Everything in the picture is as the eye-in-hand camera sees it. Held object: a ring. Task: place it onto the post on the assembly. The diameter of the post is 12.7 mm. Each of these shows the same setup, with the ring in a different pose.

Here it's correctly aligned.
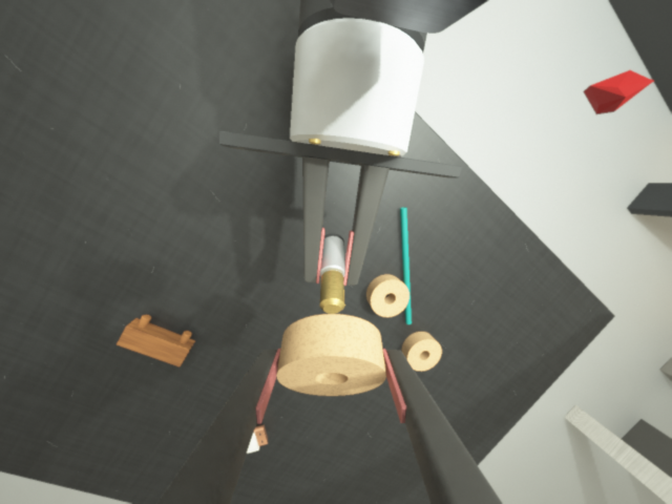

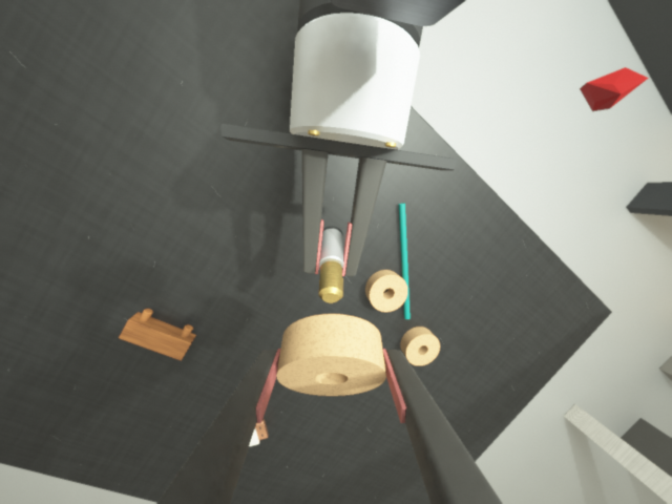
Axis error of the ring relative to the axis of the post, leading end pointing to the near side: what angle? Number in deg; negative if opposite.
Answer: 0.0
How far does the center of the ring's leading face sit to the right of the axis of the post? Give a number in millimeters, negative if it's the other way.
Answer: 0.7
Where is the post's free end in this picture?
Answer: [330, 297]
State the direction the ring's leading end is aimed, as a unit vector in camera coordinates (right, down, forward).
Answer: [0.00, -0.69, 0.72]
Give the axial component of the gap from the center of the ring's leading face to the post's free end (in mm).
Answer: 21.9 mm
